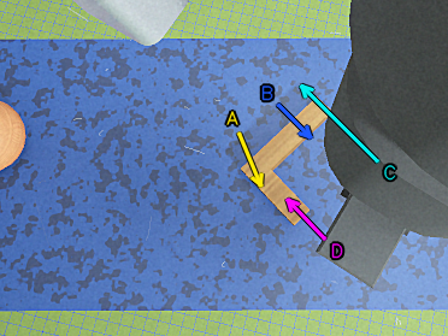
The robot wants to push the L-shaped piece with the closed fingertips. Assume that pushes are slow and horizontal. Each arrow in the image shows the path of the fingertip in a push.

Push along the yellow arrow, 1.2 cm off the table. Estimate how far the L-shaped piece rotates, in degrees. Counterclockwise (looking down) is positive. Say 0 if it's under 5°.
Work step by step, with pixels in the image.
The push goes from (239, 133) to (260, 185).
In the image, it goes mostly down.
The center of mass is at (285, 160).
The push's line passes left of the center of mass.
Pushing down, left of the center of mass, turns it counterclockwise.
Answer: 24
